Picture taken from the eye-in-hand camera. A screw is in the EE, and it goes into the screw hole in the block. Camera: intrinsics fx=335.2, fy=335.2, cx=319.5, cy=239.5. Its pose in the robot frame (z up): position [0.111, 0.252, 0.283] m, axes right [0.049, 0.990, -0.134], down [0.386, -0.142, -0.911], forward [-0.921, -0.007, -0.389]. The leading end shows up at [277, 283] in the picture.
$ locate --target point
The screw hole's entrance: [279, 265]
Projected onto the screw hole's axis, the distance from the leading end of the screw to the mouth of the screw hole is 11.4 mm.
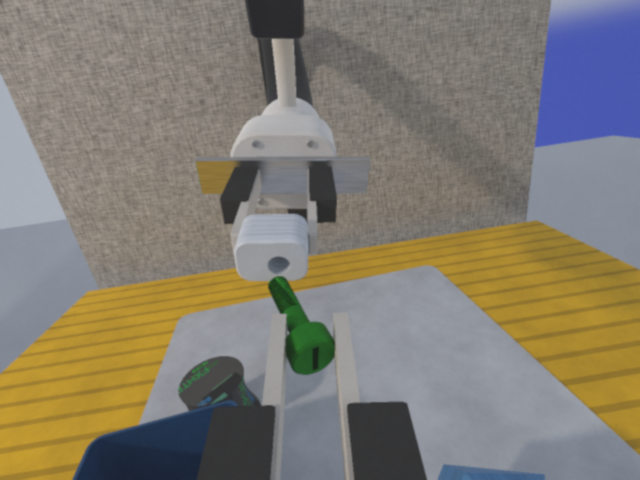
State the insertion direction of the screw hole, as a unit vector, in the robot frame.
[-0.98, 0.04, 0.19]

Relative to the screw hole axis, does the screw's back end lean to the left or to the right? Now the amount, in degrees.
22 deg right

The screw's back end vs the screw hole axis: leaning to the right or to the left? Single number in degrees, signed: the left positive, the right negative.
-22

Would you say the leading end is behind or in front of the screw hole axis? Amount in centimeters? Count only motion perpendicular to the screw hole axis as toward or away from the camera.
0.0 cm

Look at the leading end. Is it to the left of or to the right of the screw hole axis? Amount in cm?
0.0 cm

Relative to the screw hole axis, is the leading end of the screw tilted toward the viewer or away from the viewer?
Away
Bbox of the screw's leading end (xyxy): [267, 275, 286, 291]
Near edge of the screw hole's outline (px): [280, 256]
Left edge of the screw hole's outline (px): [267, 264]
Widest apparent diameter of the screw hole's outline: 23 px
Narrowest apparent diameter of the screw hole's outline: 18 px
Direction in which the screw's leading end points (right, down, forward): [-0.40, -0.50, 0.76]
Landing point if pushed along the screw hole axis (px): [279, 265]
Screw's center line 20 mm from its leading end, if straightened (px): [273, 323]
